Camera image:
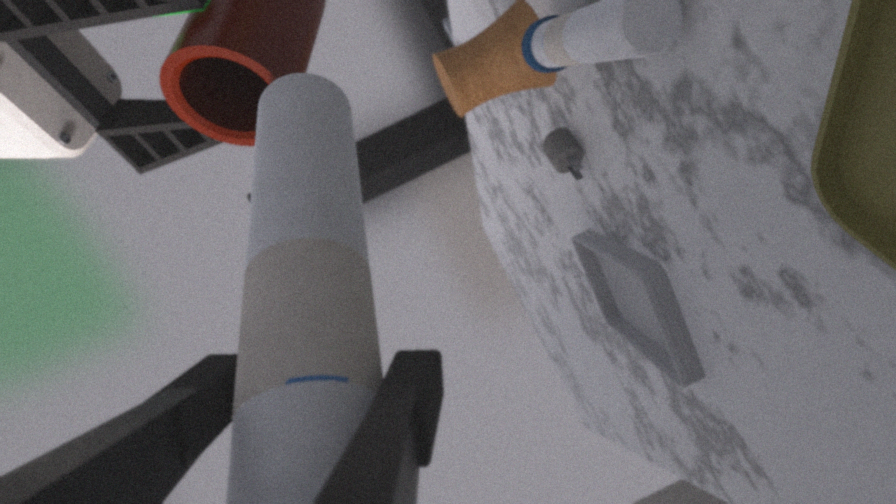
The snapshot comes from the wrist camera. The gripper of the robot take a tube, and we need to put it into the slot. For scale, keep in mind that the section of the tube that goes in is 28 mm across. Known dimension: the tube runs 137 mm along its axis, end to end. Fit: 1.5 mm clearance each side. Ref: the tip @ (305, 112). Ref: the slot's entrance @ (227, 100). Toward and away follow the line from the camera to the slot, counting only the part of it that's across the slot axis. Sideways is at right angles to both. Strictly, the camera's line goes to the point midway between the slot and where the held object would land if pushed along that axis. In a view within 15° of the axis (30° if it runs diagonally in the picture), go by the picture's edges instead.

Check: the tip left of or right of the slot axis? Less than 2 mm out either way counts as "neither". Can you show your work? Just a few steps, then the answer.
Tip at (305, 112), slot at (227, 100)
Gap along the axis ≈ 8.2 mm
Pushed straight in, it lands at (310, 94)
Its miss has a component of 76.8 px right
Scale that way ≈ 3.35 px/mm
Offset = 76.8 / 3.35 = 22.9 mm
Final answer: Right

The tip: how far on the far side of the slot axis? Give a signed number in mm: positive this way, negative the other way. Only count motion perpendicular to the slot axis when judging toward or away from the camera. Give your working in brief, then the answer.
Tip at (305, 112), slot at (227, 100)
Gap along the axis ≈ 8.2 mm
Pushed straight in, it lands at (310, 94)
Its miss has a component of 36.4 px toward the camera
Scale that way ≈ 2.23 px/mm
Offset = 36.4 / 2.23 = 16.3 mm
Final answer: -16.3

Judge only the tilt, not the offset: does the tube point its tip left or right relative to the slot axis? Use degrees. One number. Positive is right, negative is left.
-8

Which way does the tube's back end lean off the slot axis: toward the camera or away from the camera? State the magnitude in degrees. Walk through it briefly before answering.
Tip at (305, 112)
50 mm back along its center line: (308, 225)
If it were straight, that would be at (269, 246)
The difference has a component of 25.6 px toward the camera
At about 2.17 px/mm, that's 25.6 / 2.17 = 11.8 mm
Its back end leans asin(11.8 / 50) = 14° that way, so its tip points away from the camera
Final answer: Toward, 14°

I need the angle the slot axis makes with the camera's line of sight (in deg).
47°

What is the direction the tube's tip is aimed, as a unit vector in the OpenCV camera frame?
[-0.18, -0.73, 0.66]

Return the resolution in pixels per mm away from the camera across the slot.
2.1

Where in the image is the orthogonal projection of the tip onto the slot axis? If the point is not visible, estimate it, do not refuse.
(220, 118)

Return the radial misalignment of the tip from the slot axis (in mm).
28.2 mm
